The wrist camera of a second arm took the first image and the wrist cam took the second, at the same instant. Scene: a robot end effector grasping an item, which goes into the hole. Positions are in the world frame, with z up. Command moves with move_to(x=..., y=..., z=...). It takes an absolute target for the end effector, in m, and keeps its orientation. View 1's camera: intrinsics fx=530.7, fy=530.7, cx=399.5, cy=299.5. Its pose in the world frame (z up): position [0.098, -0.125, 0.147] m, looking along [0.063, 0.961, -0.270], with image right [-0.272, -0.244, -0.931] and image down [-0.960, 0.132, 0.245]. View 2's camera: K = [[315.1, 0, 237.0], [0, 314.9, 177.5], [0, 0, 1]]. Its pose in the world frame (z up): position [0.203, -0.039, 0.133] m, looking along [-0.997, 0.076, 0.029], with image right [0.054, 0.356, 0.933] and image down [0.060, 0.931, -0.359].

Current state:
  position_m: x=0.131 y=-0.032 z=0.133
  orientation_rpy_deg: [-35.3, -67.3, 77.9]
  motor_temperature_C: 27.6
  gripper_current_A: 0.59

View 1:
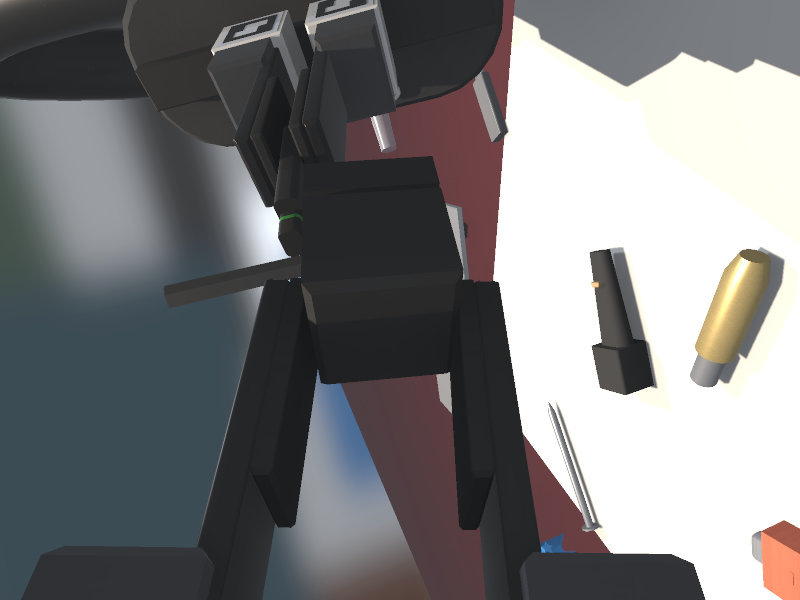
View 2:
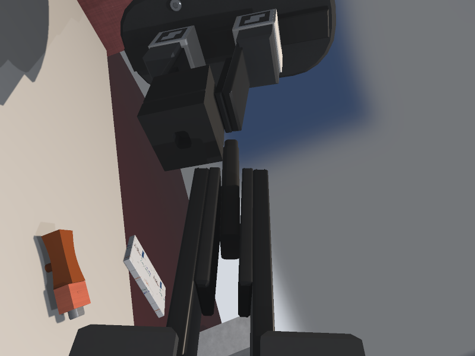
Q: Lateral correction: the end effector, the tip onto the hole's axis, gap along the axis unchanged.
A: move_to(x=0.132, y=-0.038, z=0.121)
